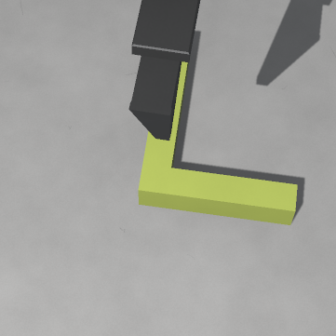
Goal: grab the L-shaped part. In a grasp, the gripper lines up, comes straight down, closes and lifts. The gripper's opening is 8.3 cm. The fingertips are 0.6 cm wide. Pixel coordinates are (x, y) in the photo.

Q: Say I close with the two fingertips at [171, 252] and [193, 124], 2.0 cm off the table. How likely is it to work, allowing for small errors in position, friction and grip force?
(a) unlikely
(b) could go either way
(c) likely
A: b
